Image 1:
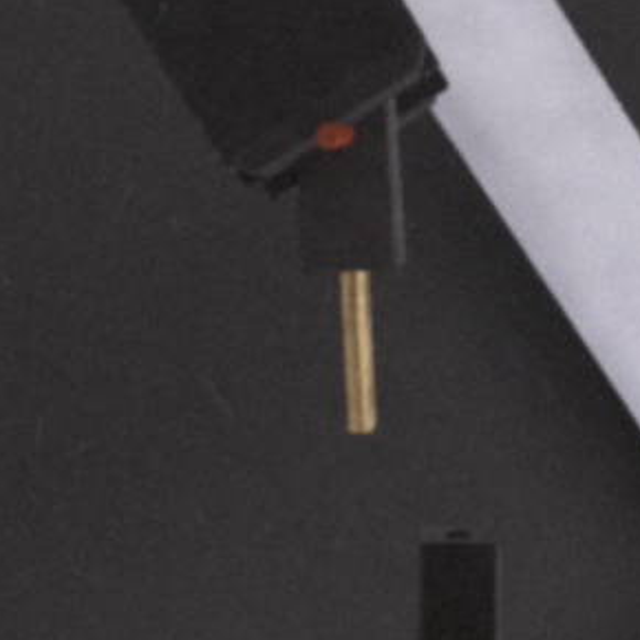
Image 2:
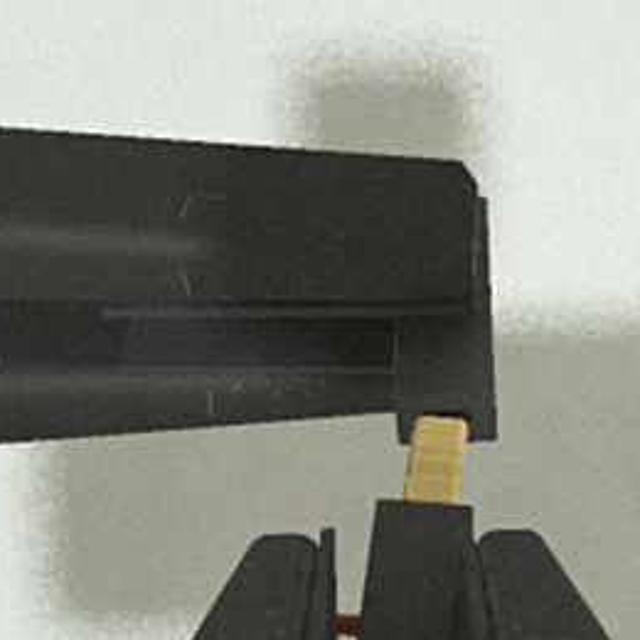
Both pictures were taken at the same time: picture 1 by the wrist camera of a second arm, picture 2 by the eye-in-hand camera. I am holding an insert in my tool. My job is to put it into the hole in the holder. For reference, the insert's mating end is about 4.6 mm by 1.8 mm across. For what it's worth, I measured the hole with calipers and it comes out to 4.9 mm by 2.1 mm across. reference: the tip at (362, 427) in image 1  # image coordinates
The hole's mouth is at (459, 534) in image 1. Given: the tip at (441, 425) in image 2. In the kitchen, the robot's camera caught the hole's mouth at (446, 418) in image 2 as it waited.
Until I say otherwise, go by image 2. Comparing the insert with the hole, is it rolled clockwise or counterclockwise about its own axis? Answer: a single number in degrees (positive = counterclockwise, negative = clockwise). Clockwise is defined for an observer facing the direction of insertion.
-3
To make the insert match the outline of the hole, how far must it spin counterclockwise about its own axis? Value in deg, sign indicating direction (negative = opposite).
3
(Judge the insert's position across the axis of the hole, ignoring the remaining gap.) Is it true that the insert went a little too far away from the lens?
No
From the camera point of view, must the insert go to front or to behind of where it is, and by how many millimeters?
To behind, 8 mm
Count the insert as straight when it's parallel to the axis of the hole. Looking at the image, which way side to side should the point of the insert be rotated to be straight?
Left
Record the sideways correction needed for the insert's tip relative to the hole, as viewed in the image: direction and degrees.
Left, 6°
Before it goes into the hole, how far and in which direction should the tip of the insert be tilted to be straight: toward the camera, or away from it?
2° toward the camera
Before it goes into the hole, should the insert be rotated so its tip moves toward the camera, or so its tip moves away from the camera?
It should be rotated so its tip moves toward the camera.
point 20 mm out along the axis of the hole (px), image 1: (459, 281)
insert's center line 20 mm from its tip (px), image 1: (349, 168)
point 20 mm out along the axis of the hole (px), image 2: (448, 588)
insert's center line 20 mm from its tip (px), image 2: (414, 603)
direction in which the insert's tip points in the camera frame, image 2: [0.10, -0.69, 0.72]
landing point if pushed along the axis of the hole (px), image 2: (440, 356)
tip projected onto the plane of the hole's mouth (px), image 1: (363, 534)
